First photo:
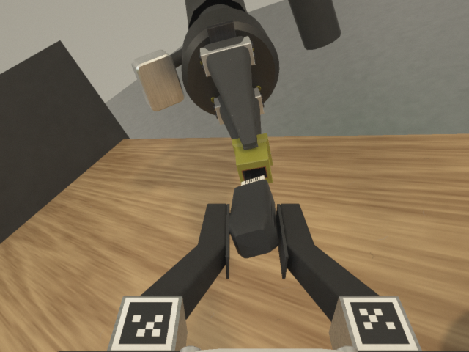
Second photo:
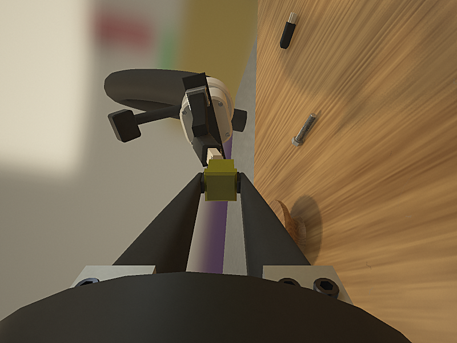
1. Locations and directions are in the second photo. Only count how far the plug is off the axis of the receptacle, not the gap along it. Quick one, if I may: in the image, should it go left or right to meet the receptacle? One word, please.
right
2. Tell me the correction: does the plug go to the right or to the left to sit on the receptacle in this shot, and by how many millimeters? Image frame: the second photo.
To the right, 4 millimeters
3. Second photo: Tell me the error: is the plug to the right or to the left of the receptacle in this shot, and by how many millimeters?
To the left, 4 millimeters
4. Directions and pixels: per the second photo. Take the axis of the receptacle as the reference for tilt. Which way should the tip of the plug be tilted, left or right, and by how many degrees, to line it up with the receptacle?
Left, 18 degrees
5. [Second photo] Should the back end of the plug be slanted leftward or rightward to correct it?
It should be slanted rightward.
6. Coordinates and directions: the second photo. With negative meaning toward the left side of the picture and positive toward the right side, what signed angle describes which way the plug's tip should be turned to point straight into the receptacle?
-18°
